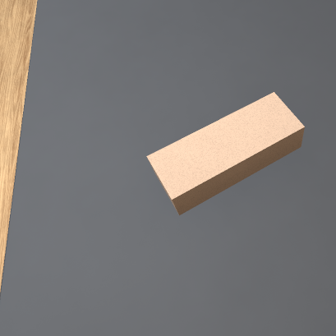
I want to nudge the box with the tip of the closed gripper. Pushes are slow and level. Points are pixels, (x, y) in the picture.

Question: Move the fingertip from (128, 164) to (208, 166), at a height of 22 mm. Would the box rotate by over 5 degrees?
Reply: Yes.
